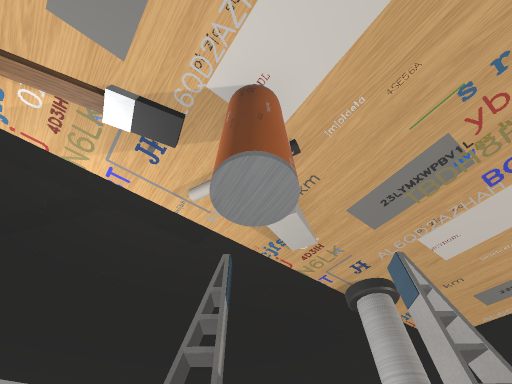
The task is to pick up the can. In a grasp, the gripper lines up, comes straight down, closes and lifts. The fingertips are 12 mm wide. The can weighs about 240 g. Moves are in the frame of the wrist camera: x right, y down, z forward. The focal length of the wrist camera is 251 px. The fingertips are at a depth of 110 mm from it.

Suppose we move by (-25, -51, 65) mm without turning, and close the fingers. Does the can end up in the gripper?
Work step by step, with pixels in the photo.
Open fingertips: (204, 162) and (304, 161)
Their height above the table: 98 mm
Way in: clear.
The fingers overlap it by 36 mm from their tips.
Width at the pads: 52 mm
Once gripped, the pads press on it head-on.
Weight: about 240 g
Center of mass: (254, 142), 1 mm horizontally from the middle of where it's gripped
The pads can hold that.
Answer: Yes.

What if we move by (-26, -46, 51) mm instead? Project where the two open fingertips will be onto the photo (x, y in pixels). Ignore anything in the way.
(199, 168) and (308, 167)

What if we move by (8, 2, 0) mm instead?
(250, 267) and (410, 265)

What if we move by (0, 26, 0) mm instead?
(231, 321) and (390, 319)

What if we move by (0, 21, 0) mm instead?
(231, 309) and (390, 307)

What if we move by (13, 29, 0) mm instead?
(262, 327) and (420, 325)

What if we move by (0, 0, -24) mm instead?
(224, 282) and (429, 279)

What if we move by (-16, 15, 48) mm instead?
(212, 264) and (323, 263)

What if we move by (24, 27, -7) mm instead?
(289, 333) and (459, 331)
